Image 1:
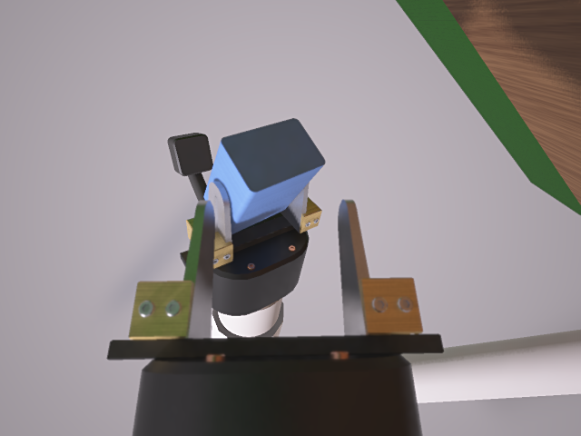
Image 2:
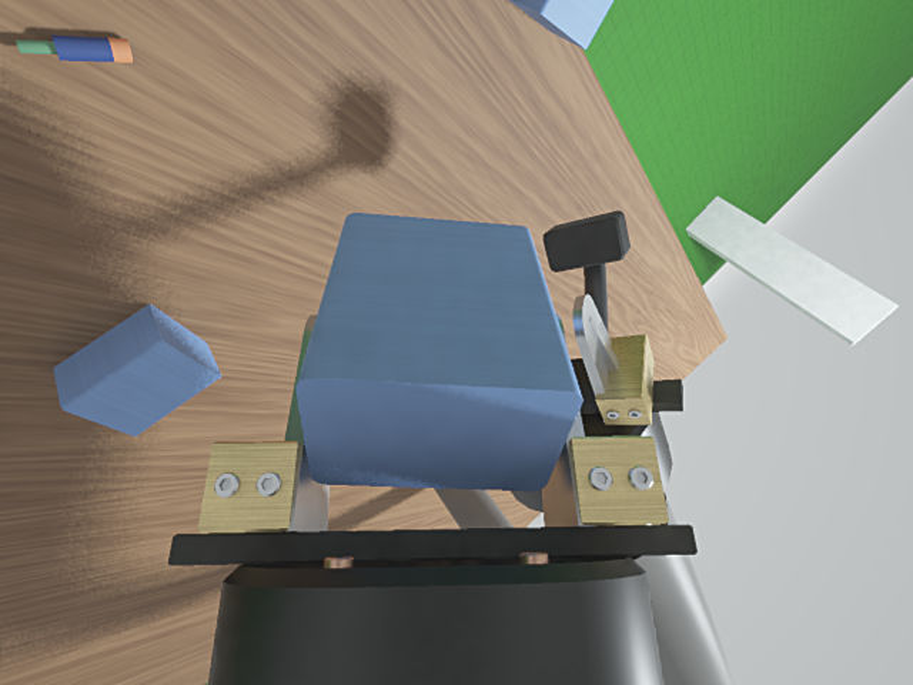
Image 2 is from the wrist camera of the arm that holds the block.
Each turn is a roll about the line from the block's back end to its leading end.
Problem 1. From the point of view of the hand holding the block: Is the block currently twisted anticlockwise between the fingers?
No
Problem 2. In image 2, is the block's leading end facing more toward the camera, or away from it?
Away
